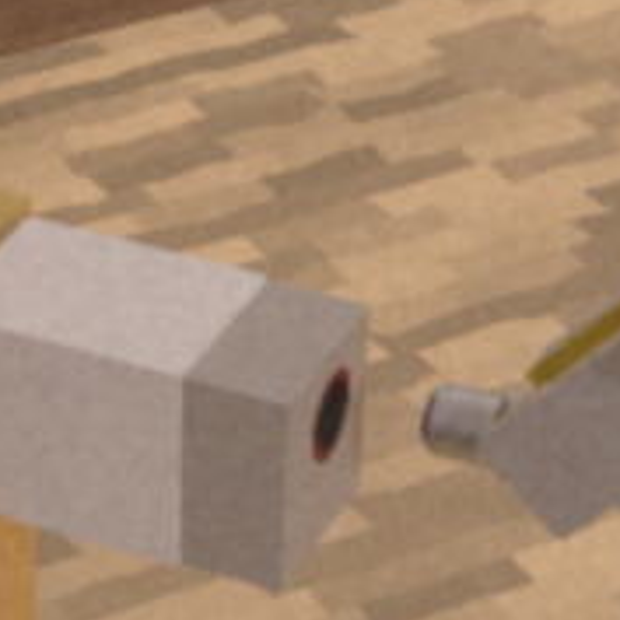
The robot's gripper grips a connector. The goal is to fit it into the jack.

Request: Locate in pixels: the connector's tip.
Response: (428,416)

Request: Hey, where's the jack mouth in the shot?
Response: (331,415)

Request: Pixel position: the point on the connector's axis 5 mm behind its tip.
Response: (457,422)

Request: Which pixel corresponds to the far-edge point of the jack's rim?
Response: (342,418)

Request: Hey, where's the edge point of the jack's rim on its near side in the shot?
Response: (319,412)

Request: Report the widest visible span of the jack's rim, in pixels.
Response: 78

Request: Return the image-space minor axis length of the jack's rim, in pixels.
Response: 24

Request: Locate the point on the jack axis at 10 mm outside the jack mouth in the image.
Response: (386,429)

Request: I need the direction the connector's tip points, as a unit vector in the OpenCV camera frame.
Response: [-0.93, -0.21, 0.31]

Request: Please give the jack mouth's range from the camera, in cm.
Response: 55.7 cm

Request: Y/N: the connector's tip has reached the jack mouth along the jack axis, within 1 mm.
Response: No

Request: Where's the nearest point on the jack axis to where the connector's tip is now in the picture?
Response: (426,440)

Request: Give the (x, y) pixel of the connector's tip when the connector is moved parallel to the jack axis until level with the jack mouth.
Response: (332,391)

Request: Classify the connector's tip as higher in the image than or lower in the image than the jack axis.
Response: Higher

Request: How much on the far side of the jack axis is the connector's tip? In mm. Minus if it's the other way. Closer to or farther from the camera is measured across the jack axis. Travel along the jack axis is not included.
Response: -2.7

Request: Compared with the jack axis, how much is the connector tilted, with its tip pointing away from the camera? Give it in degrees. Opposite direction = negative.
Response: -3.3

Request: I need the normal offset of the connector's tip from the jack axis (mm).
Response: 4.7
